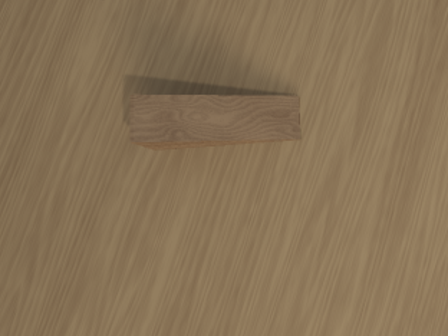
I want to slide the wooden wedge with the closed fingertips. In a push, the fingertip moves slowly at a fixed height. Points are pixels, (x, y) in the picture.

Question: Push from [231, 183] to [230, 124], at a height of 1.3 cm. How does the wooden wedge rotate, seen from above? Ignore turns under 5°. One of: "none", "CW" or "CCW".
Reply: CCW
